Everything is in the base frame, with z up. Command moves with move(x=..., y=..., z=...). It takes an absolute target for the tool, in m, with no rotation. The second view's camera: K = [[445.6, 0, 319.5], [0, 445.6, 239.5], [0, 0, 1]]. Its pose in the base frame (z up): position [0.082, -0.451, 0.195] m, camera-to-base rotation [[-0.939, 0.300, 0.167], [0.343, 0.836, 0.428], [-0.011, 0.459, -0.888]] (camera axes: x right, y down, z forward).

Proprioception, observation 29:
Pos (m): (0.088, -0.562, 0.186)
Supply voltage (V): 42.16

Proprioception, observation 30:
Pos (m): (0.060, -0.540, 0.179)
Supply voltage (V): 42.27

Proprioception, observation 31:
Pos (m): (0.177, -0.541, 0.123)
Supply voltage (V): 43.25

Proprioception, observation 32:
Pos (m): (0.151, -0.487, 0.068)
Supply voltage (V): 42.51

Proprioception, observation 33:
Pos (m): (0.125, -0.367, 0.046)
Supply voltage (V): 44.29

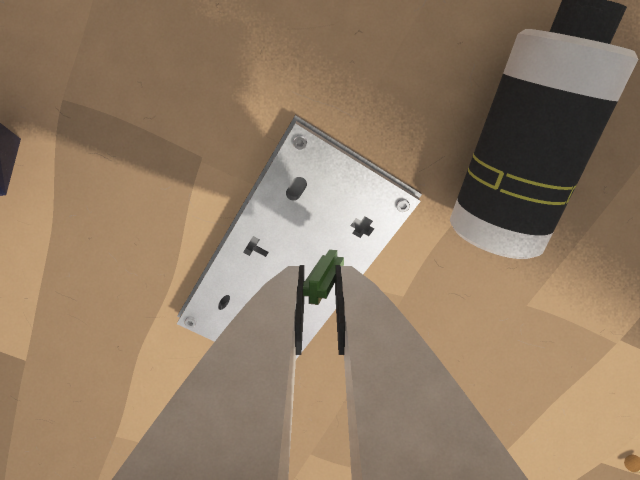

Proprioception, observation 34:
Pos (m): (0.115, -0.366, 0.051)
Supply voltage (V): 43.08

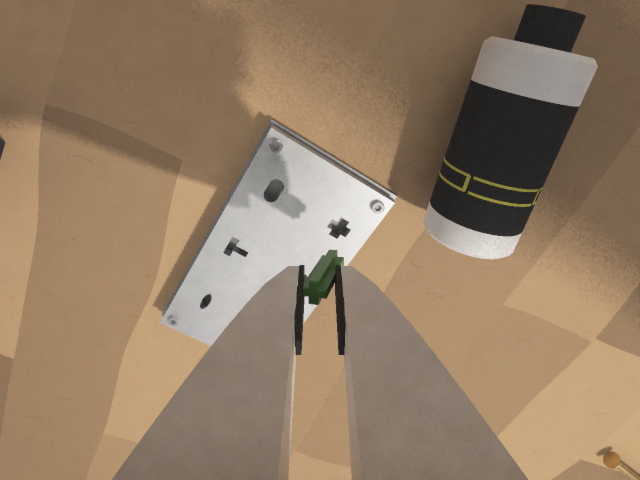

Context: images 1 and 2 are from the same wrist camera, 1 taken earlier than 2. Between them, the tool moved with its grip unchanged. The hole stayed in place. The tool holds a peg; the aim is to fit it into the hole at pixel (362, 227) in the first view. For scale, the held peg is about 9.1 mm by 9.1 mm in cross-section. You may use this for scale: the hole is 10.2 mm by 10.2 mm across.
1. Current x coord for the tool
0.115

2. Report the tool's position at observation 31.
(0.177, -0.541, 0.123)
